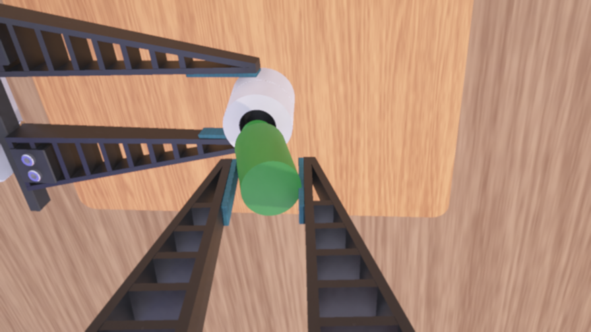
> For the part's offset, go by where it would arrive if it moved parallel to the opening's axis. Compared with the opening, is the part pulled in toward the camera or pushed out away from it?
Pushed out
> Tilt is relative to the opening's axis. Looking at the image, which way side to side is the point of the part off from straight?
Left
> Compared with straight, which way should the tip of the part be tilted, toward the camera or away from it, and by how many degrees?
Toward the camera, 10°
